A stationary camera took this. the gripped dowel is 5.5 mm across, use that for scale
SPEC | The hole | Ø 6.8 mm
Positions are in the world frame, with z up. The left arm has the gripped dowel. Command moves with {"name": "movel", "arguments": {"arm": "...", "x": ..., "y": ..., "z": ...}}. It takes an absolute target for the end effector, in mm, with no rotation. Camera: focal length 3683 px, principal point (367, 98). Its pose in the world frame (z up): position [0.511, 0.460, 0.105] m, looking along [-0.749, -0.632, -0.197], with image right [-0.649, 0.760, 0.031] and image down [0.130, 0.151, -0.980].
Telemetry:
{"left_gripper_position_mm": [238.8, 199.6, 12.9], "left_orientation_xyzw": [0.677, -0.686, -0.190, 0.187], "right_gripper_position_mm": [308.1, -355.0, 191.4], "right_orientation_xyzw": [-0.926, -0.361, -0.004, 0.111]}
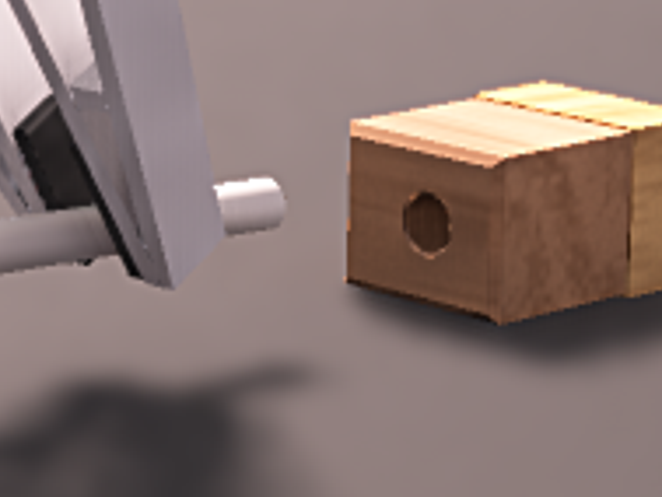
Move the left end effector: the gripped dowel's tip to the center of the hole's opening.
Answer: {"name": "movel", "arguments": {"arm": "left", "x": 218.4, "y": 204.5, "z": 8.2}}

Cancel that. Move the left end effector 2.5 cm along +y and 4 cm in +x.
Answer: {"name": "movel", "arguments": {"arm": "left", "x": 278.8, "y": 224.6, "z": 12.9}}
